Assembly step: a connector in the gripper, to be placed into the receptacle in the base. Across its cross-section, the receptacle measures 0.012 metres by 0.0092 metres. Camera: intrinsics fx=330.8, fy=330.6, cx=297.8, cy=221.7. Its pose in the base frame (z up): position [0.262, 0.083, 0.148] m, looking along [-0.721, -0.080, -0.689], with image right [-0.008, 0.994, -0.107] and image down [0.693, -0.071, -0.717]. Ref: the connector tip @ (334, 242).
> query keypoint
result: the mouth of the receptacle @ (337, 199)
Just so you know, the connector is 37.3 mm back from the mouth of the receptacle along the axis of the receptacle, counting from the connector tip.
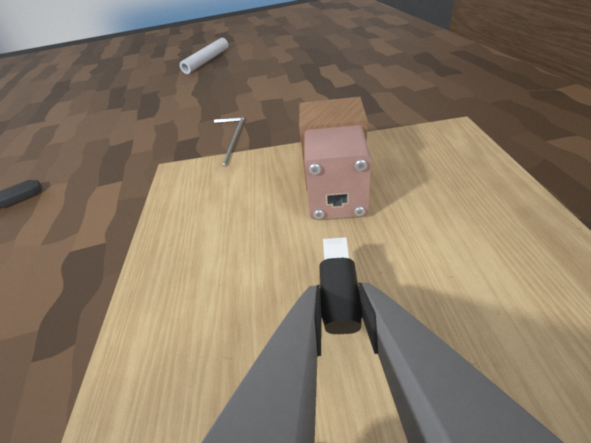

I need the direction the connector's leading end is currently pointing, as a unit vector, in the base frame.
[-1.00, 0.00, 0.00]
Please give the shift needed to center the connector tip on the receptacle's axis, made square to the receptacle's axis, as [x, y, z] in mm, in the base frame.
[0.0, 4.1, -2.7]
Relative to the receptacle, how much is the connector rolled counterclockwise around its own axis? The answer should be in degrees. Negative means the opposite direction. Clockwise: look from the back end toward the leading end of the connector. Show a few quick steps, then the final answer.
Across its leading end, its midline runs from (323, 243) to (346, 241)
Matched to the receptacle, that would run from (323, 243) to (346, 241)
So it's rolled about 0°
=> 0
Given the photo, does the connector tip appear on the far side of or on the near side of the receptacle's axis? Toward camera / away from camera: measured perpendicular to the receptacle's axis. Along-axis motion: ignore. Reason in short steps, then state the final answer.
Leading end at (334, 242), receptacle at (337, 199)
Gap along the axis ≈ 37.3 mm
Pushed straight in, it lands at (330, 196)
Its miss has a component of 3.7 px to the near side
Scale that way ≈ 1.28 px/mm
Offset = 3.7 / 1.28 = 2.9 mm
=> near side
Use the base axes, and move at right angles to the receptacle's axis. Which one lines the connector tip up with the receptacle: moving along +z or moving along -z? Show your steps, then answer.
Move right ≈ 3.9 mm, along [0.00, 1.00, 0.05]
Move to the far side ≈ 2.9 mm, along [0.00, 0.05, -1.00]
z: 3.9 × 0.05 + 2.9 × -1.0 = -2.7 mm
=> -z
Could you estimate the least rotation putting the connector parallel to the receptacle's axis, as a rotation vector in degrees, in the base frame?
[0, 0, 0]
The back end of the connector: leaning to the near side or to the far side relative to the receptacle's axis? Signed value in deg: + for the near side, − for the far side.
0
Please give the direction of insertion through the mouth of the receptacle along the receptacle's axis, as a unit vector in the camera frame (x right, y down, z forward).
[0.01, -0.69, 0.72]
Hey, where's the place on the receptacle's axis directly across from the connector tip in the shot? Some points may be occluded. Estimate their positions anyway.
(342, 245)
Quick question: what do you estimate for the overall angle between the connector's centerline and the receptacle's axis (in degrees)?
0°
